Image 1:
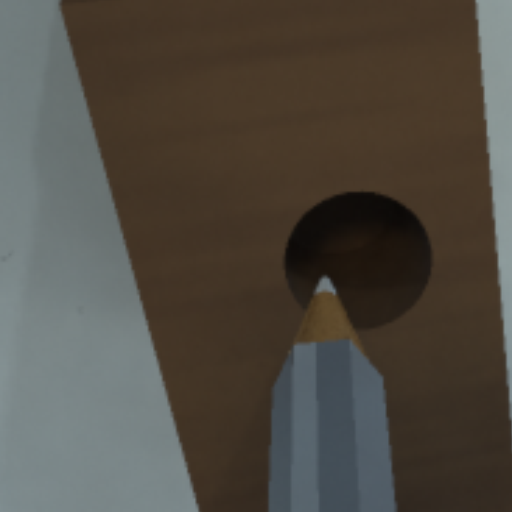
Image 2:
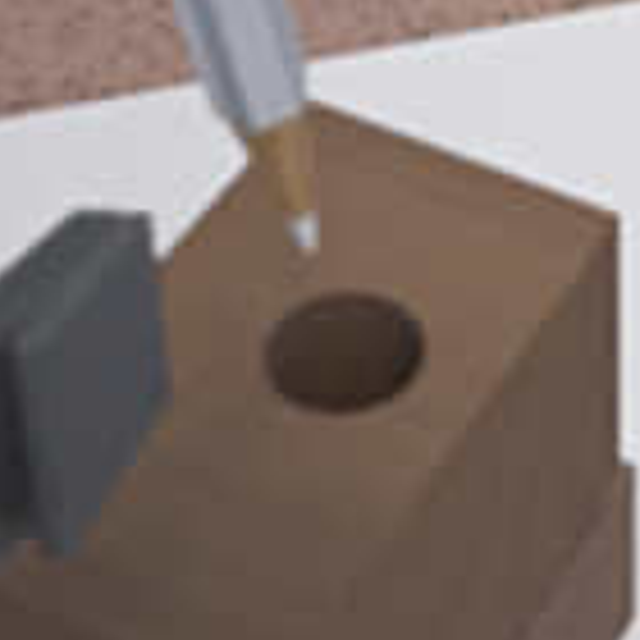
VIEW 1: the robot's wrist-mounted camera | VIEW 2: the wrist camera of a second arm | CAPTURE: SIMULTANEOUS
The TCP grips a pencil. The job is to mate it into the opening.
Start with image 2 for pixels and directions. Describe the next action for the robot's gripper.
Swing the pencil's rear end 6.6° to the right and 2.4° toward the viewer, pivoting on its leading end. Move the pencil 5 mm toward the viewer. Then slide it straight in.

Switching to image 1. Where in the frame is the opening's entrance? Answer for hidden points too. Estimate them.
[359, 263]

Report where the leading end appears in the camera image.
[325, 281]

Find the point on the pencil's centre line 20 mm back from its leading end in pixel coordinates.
[328, 382]

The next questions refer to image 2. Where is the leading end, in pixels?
[311, 247]

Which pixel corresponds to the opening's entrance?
[344, 351]

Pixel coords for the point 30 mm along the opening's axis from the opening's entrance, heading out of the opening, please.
[312, 136]

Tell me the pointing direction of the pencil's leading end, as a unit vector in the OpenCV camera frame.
[0.08, 0.67, 0.74]

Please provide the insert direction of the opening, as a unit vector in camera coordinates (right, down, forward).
[-0.04, 0.66, 0.75]

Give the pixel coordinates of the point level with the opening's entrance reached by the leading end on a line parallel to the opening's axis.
[321, 316]

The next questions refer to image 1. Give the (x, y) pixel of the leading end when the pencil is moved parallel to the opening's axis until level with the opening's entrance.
[313, 244]

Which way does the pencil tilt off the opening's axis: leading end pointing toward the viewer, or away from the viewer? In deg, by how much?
1.2° toward

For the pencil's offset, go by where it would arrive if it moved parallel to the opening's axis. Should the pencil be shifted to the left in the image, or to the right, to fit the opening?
It should be shifted to the right.

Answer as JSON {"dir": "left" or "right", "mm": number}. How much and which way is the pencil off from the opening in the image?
{"dir": "left", "mm": 4}
